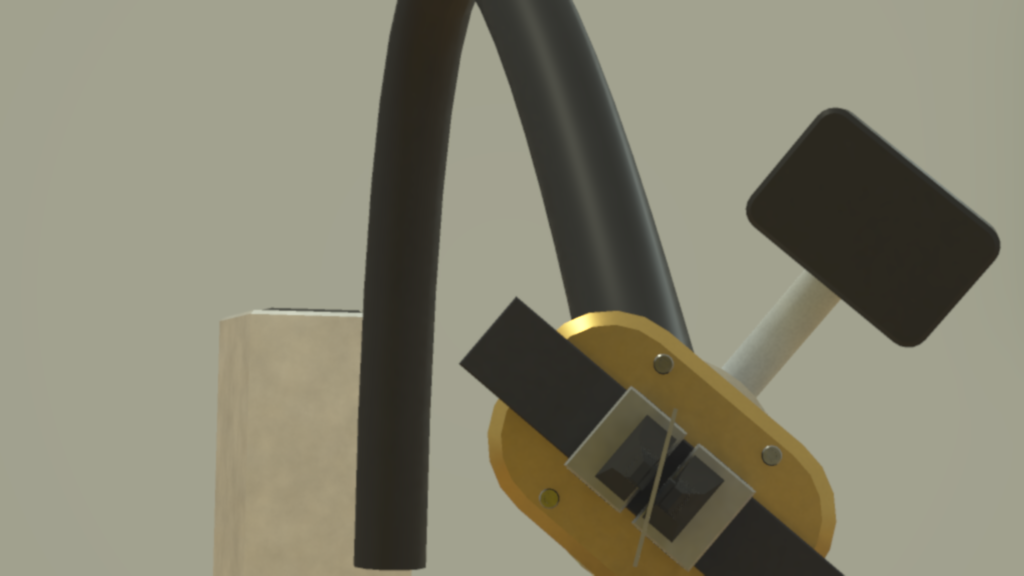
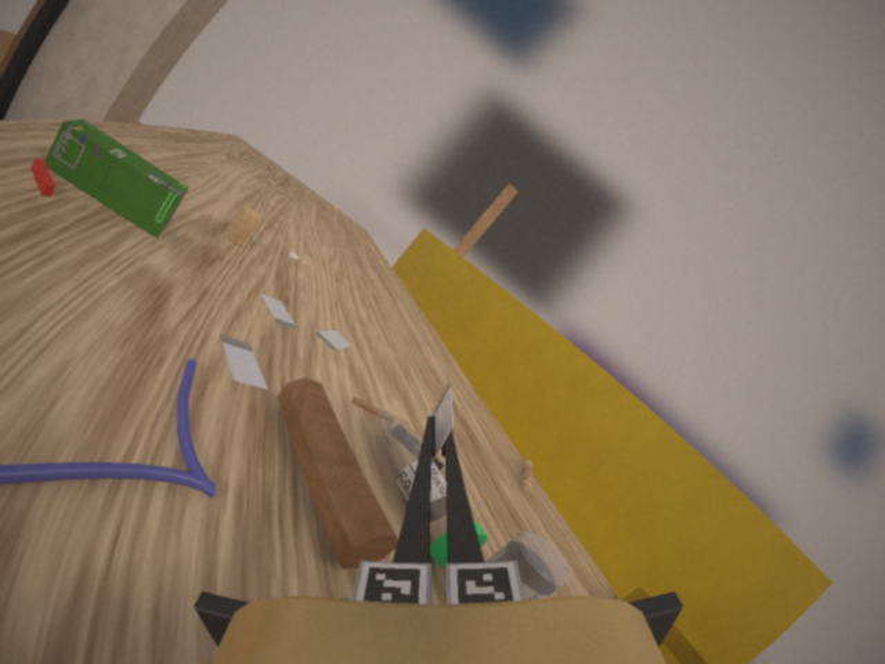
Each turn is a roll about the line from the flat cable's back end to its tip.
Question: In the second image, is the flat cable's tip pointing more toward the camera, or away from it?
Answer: Away

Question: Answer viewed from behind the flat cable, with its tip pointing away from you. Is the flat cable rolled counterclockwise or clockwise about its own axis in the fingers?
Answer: Clockwise

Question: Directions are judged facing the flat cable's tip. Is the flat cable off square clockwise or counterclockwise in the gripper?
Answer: Counterclockwise

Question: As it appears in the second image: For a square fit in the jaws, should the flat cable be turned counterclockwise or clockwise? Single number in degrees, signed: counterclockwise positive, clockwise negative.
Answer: 26
